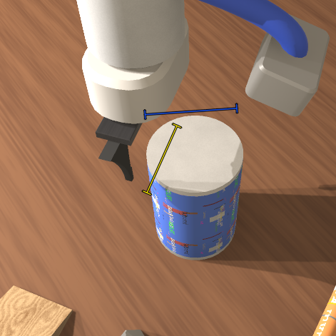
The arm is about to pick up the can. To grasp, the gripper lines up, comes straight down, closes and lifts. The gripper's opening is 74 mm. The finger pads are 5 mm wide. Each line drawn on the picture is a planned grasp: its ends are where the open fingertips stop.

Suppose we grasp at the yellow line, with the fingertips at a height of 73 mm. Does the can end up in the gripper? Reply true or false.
false
